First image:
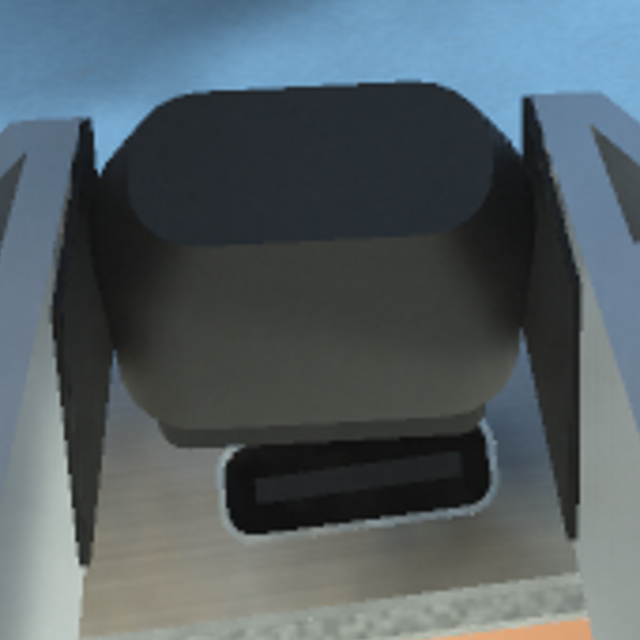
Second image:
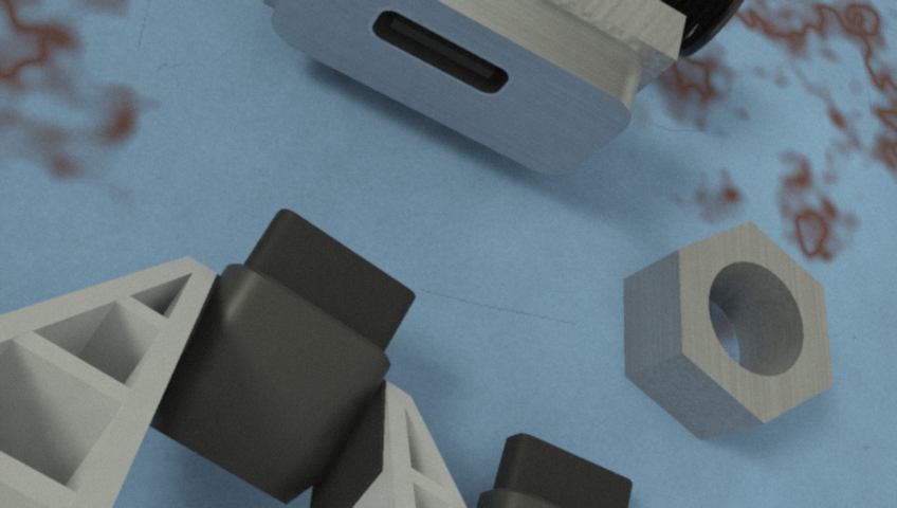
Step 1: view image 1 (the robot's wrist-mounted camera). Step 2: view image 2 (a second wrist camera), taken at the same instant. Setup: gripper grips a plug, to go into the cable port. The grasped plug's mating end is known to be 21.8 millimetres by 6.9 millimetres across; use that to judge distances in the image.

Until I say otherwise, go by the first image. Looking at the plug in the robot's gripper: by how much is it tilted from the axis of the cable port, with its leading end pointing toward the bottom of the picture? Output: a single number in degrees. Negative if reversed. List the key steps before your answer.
Leading end at (321, 394)
30 mm back along its center line: (310, 180)
If it were straight, that would be at (236, 301)
The difference has a component of 124.0 px toward the top of the picture
At about 17.92 px/mm, that's 124.0 / 17.92 = 6.9 mm
Its rear end leans asin(6.9 / 30) = 13° that way, so its leading end points toward the bottom of the picture
Answer: 13
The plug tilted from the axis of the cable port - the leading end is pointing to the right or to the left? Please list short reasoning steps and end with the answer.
Leading end at (321, 394)
30 mm back along its center line: (310, 180)
If it were straight, that would be at (236, 301)
The difference has a component of 69.0 px to the right
At about 18.13 px/mm, that's 69.0 / 18.13 = 3.8 mm
Its rear end leans asin(3.8 / 30) = 7° that way, so its leading end points to the left
Answer: Left
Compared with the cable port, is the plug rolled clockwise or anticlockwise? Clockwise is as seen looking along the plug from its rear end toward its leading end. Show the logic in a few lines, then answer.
Across its leading end, its midline runs from (158, 403) to (483, 385)
Matched to the cable port, that would run from (158, 410) to (482, 378)
So it's rolled about 3° clockwise
Answer: Clockwise
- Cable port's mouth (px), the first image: (356, 476)
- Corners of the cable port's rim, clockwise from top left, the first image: (221, 450), (482, 413), (494, 502), (229, 539)
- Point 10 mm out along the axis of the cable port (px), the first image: (339, 459)
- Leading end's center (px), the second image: (347, 254)
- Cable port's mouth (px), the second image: (441, 53)
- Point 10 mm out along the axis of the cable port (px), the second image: (423, 103)
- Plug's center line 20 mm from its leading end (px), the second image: (269, 382)
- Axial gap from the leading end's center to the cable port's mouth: 37.9 mm
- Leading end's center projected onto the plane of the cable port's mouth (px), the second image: (424, 45)
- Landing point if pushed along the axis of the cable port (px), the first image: (390, 470)
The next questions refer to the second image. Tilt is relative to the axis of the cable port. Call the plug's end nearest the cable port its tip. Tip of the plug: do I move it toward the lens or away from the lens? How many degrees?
Away from the lens, 11°
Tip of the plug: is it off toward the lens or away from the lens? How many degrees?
Toward the lens, 11°
